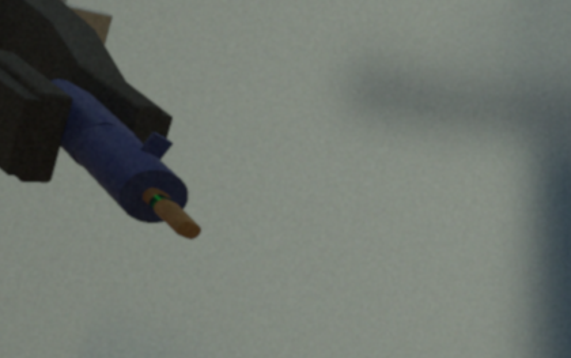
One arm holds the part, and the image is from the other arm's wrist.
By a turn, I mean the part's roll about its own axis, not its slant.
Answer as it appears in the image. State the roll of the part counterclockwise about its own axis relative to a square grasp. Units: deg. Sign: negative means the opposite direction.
-22
